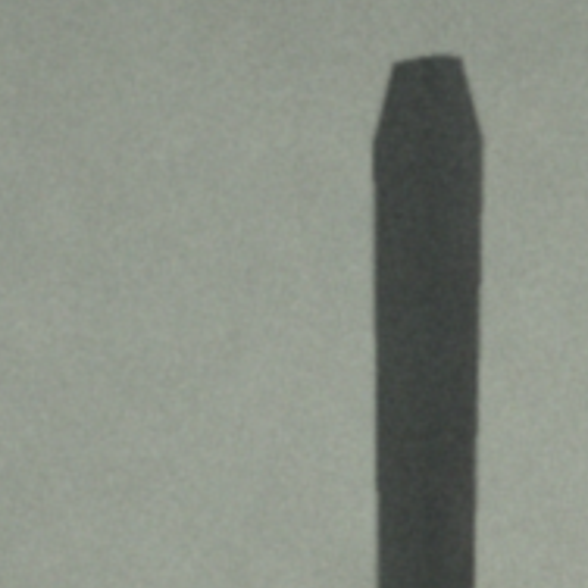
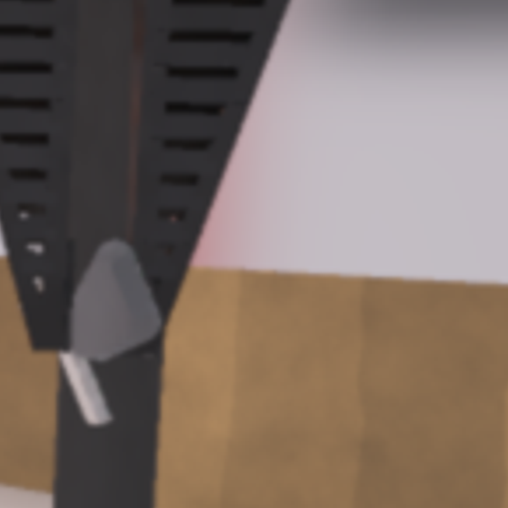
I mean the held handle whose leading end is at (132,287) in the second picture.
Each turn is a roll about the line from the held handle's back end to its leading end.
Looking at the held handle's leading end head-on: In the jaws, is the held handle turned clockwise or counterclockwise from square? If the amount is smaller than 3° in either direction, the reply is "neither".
Counterclockwise

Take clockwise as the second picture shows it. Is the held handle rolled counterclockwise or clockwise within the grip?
Counterclockwise

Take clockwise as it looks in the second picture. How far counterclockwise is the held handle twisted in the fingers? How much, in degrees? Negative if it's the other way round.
25

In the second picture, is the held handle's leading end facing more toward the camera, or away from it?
Toward

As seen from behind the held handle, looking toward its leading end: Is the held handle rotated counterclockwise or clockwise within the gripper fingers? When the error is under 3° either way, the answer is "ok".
Clockwise
